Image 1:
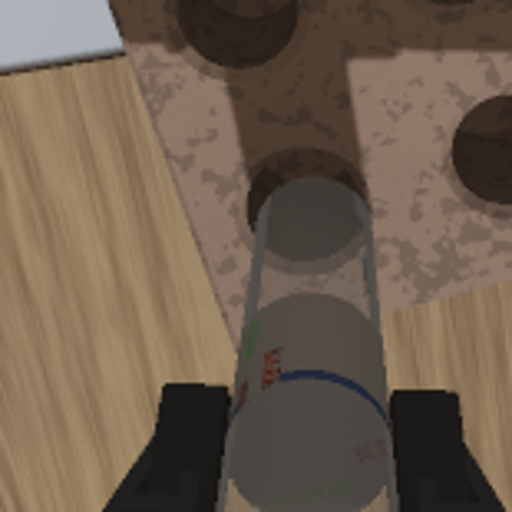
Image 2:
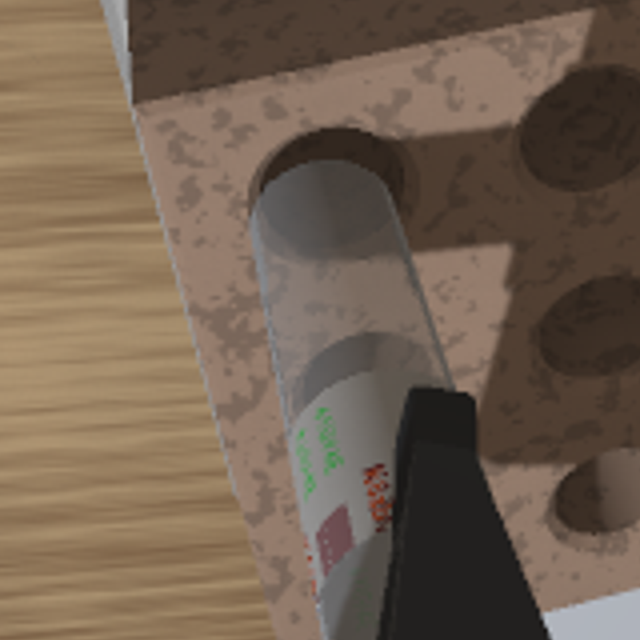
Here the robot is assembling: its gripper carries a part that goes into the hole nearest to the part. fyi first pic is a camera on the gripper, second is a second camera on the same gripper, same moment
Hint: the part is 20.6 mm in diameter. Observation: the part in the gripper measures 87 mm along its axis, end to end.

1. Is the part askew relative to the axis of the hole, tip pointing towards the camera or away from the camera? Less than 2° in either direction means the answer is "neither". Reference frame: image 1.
neither
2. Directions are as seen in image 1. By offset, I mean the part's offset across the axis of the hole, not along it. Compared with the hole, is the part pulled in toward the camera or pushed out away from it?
Pushed out
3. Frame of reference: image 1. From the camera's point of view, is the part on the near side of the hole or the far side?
The far side.
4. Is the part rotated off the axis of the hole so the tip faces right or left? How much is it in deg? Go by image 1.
0°
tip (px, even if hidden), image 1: [314, 228]
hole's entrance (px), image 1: [303, 212]
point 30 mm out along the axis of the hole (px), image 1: [300, 292]
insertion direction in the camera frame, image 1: [0.02, -0.26, 0.97]
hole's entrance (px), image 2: [334, 197]
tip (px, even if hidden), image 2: [321, 217]
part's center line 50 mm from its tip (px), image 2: [388, 479]
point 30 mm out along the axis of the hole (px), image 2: [372, 334]
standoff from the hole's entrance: 2.4 mm
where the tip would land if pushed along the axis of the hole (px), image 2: [319, 207]
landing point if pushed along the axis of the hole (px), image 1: [314, 223]
